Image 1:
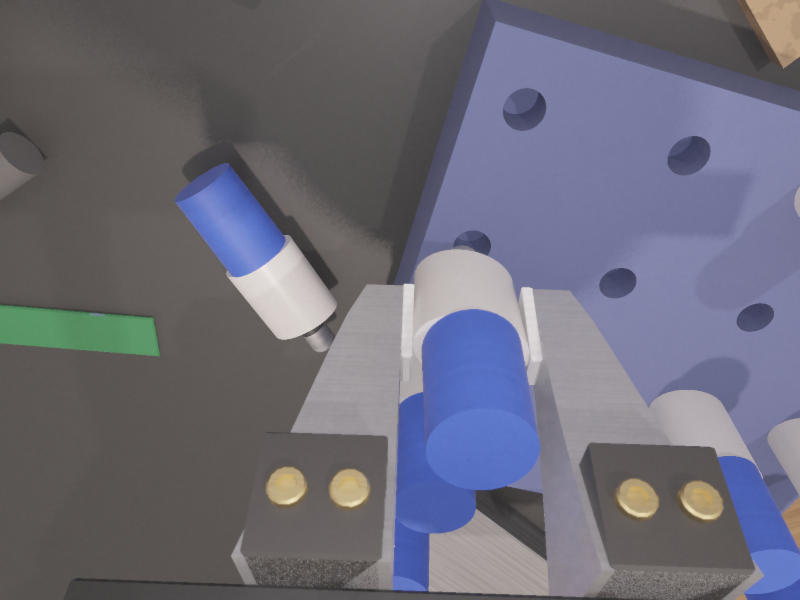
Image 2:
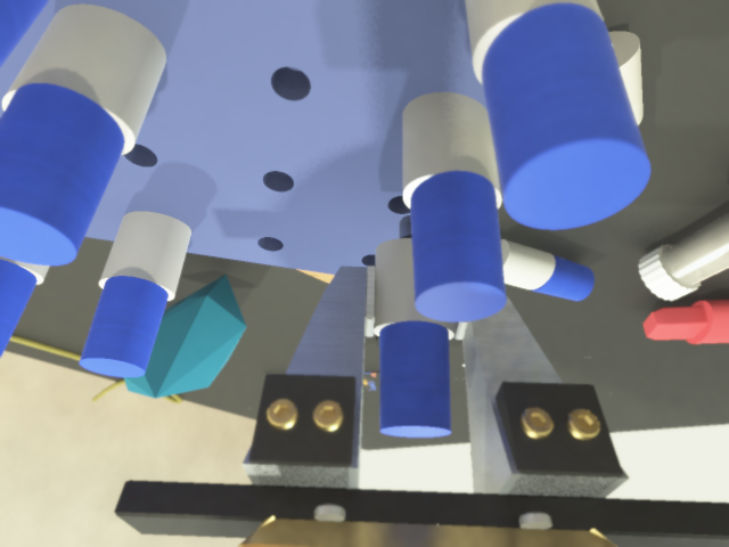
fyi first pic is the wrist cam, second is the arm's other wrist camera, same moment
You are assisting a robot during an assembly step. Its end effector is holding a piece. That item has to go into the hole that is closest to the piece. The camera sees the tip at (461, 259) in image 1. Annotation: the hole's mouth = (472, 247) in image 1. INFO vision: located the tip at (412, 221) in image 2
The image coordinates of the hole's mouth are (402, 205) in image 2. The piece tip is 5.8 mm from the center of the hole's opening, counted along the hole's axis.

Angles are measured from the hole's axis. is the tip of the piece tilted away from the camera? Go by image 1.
yes
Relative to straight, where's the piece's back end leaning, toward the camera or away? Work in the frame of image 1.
It's leaning toward the camera.
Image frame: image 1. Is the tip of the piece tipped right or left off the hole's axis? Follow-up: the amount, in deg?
0°
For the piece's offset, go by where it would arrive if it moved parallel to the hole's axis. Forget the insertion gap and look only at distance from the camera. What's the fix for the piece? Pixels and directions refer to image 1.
Move it away from the camera.
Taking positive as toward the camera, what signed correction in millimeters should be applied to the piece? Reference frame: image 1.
-0.6 mm
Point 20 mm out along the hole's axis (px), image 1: (478, 295)
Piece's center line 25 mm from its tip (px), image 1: (468, 321)
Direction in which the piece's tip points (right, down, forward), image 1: [0.03, -0.53, 0.85]
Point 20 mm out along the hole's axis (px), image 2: (402, 262)
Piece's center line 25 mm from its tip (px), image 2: (413, 300)
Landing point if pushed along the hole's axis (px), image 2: (411, 205)
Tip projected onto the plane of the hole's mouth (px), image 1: (459, 246)
